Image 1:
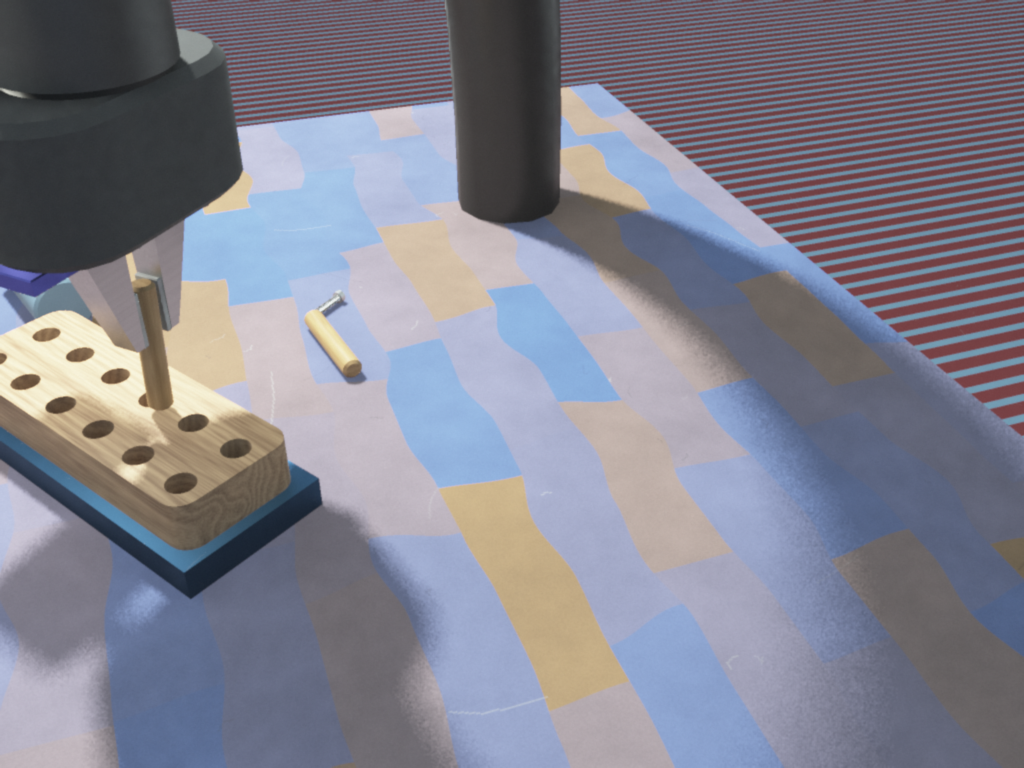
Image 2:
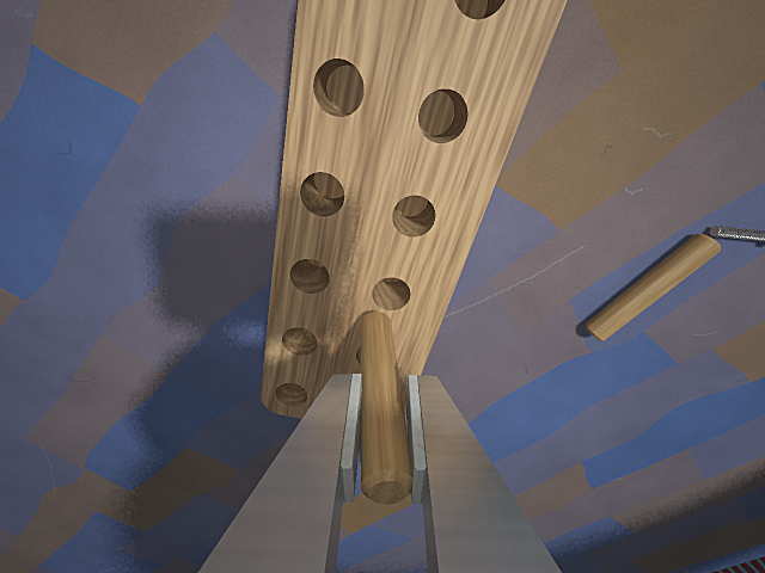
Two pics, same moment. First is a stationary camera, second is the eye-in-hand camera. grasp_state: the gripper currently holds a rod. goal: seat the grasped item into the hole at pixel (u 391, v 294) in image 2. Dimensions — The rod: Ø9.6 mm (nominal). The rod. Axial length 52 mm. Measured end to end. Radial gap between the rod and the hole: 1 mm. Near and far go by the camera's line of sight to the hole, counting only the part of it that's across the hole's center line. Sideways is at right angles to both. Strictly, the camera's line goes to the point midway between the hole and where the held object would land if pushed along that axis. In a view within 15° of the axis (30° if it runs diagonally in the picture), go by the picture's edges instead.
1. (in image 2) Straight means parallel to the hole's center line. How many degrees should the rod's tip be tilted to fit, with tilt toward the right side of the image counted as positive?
4°
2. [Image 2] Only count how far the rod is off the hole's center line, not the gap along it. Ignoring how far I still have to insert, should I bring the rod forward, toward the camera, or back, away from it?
I should bring it forward.
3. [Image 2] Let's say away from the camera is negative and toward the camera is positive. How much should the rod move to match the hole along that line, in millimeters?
+8.7 mm
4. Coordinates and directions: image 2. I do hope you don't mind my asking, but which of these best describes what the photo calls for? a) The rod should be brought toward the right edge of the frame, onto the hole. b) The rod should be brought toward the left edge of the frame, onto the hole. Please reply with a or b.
a
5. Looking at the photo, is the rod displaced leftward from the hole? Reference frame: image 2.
Yes
